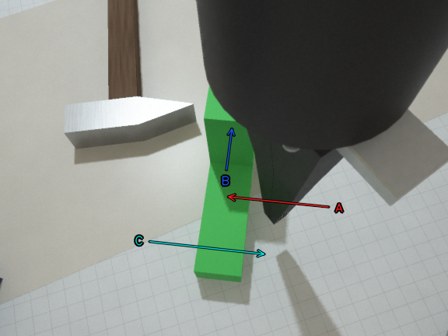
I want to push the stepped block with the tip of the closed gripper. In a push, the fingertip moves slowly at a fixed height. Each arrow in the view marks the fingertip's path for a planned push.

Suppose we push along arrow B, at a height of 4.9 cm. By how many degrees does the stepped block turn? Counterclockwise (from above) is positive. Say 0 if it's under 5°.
0
